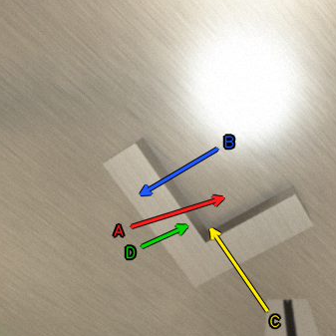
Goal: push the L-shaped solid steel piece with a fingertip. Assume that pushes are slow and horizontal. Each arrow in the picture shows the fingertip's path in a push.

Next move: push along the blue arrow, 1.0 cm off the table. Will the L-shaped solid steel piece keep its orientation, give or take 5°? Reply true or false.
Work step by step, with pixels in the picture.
The push goes from (216, 149) to (141, 193).
In the picture, it goes mostly left.
The center of mass is at (206, 220).
The push's line passes above the center of mass.
Pushing left, above the center of mass, turns it counterclockwise.
Answer: false
